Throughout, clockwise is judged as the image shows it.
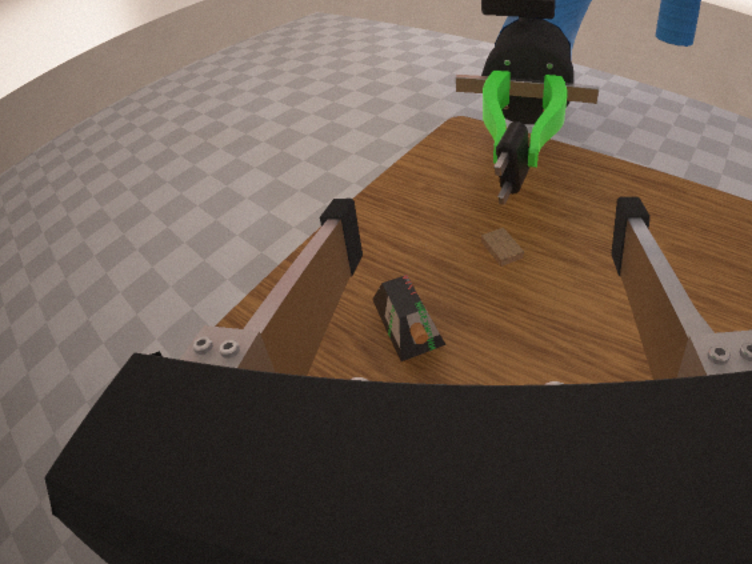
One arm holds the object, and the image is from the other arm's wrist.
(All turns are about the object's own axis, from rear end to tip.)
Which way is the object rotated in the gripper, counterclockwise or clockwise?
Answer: Counterclockwise
